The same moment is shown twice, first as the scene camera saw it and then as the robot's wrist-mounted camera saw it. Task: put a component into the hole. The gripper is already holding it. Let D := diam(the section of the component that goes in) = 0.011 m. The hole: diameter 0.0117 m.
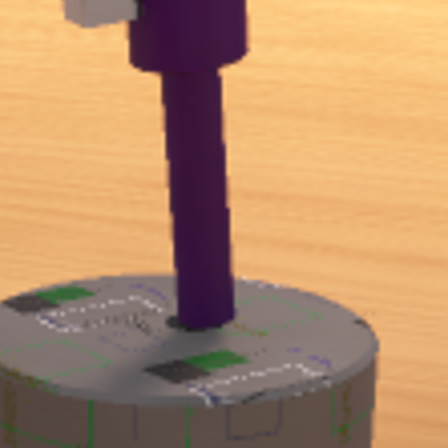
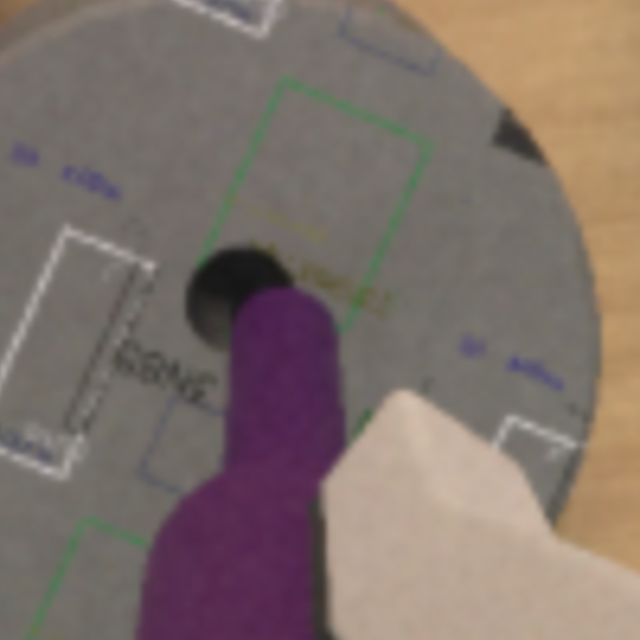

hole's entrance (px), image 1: (194, 322)
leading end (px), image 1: (206, 317)
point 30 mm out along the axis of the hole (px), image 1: (199, 173)
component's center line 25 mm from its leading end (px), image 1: (198, 194)
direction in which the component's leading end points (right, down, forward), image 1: [0.13, 0.90, 0.42]
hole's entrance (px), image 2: (241, 301)
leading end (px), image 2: (284, 338)
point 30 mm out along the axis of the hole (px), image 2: (254, 392)
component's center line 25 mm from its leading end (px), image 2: (284, 442)
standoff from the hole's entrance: 2.7 mm
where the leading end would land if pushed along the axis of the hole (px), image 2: (283, 331)
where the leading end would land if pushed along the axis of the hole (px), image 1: (206, 330)
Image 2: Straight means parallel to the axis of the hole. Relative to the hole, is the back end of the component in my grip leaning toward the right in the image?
No
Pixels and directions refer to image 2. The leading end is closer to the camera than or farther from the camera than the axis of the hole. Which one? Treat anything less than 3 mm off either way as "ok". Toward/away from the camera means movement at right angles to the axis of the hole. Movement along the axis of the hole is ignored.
farther
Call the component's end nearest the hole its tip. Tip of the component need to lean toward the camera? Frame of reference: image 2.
No
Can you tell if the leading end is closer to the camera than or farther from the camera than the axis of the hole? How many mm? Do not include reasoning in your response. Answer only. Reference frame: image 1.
4.9 mm closer
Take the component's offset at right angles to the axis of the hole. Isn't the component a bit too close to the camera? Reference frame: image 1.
Yes
